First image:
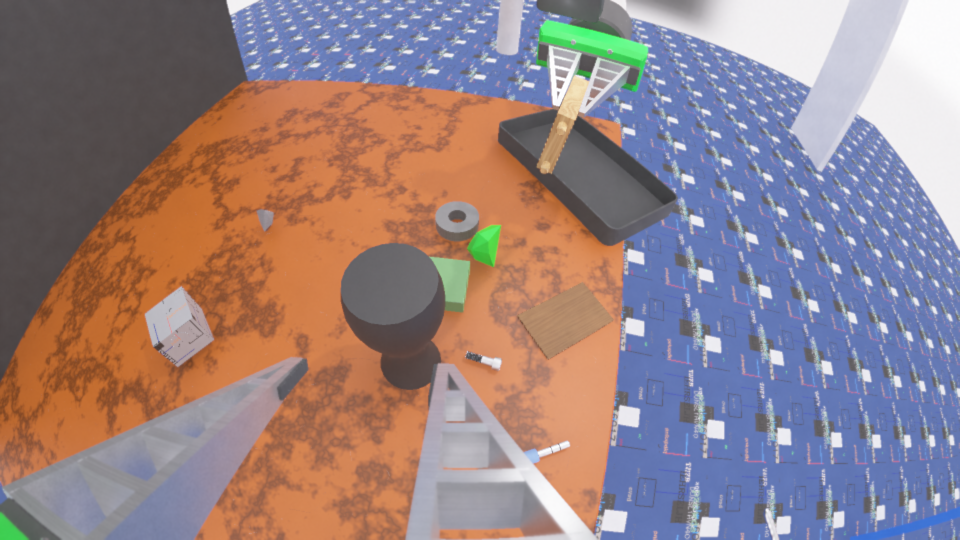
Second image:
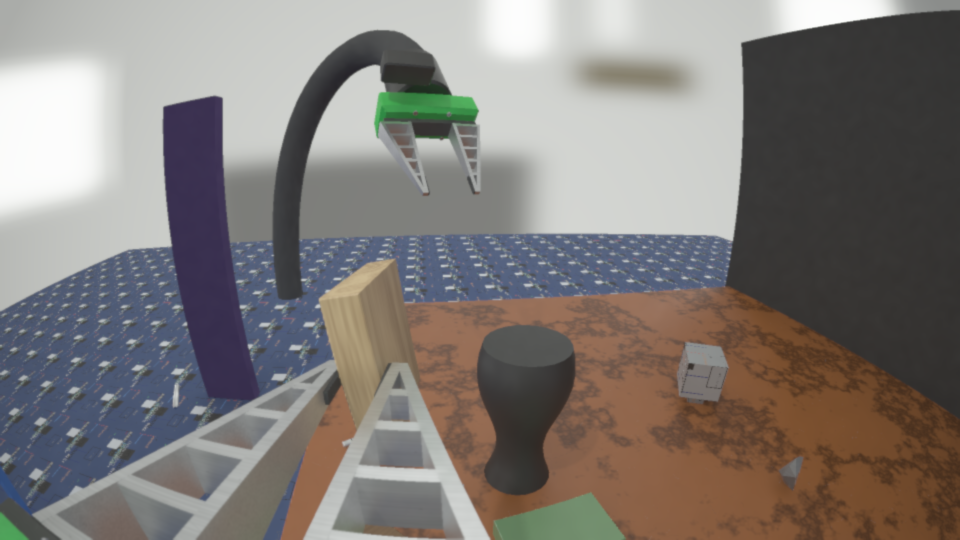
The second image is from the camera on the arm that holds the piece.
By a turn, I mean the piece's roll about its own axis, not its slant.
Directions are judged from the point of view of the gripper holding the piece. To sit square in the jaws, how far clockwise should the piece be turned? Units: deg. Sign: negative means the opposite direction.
9
